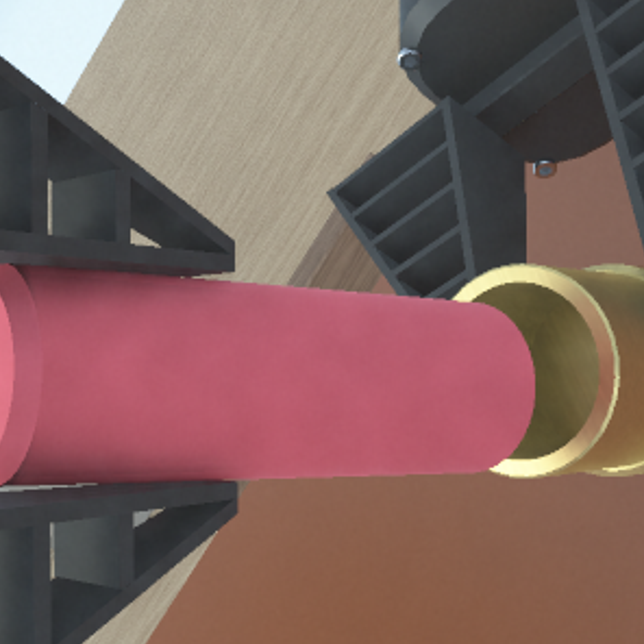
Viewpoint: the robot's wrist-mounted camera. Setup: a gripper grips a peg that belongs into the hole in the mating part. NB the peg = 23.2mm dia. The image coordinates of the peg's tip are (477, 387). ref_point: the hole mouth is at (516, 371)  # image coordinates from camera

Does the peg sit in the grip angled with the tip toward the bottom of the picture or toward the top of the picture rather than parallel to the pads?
down

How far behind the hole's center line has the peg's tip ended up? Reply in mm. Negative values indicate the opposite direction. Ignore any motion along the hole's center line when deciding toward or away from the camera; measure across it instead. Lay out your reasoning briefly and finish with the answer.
Tip at (477, 387), hole at (516, 371)
Gap along the axis ≈ 7.6 mm
Pushed straight in, it lands at (507, 386)
Its miss has a component of 8.7 px away from the viewer
Scale that way ≈ 6.25 px/mm
Offset = 8.7 / 6.25 = 1.4 mm
Final answer: +1.4

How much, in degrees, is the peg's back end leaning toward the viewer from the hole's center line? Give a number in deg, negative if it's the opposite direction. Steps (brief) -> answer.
Tip at (477, 387)
50 mm back along its center line: (171, 378)
If it were straight, that would be at (219, 394)
The difference has a component of 52.6 px away from the viewer
At about 6.21 px/mm, that's 52.6 / 6.21 = 8.5 mm
Its back end leans asin(8.5 / 50) = 10° that way, so its tip points toward the viewer
Final answer: -10

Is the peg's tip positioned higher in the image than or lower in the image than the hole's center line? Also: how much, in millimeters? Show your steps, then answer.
Tip at (477, 387), hole at (516, 371)
Gap along the axis ≈ 7.6 mm
Pushed straight in, it lands at (507, 386)
Its miss has a component of 15.5 px toward the bottom of the picture
Scale that way ≈ 7.08 px/mm
Offset = 15.5 / 7.08 = 2.2 mm
Final answer: lower, 2.2 mm

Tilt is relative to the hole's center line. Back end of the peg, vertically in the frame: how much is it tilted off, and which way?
2°, up

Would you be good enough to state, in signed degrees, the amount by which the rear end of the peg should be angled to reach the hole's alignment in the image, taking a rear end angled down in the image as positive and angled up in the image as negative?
+2°

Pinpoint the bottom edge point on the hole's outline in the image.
(518, 460)

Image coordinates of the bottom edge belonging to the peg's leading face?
(478, 457)

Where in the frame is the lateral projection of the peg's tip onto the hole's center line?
(486, 371)
